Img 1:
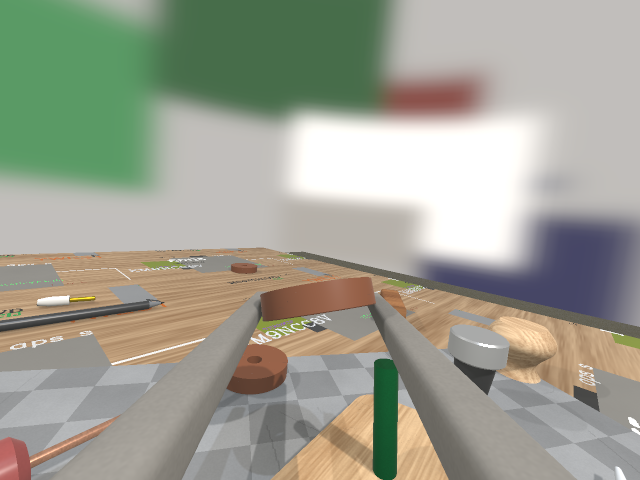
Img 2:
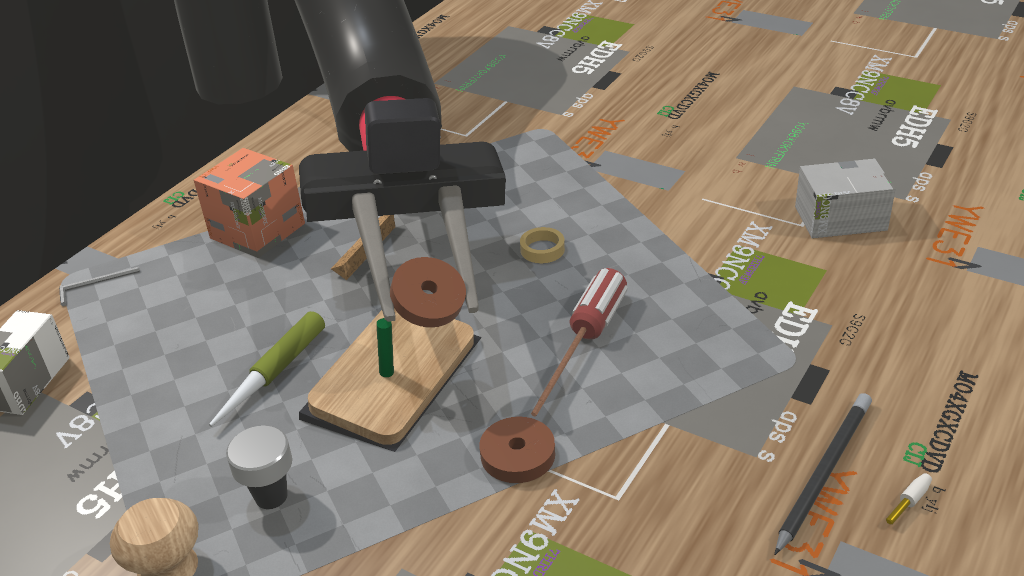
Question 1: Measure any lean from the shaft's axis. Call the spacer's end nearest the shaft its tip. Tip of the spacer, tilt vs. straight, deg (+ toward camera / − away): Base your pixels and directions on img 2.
-14°

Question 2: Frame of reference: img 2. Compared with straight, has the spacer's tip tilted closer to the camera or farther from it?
Farther from the camera.

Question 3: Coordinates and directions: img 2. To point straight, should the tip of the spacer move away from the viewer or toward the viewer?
toward

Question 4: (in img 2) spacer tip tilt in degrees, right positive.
-10

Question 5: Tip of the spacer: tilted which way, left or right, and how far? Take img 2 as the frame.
10° to the left

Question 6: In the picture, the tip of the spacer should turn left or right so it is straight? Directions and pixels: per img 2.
right

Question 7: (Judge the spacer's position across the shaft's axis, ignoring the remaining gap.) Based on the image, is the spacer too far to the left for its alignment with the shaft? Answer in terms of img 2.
No
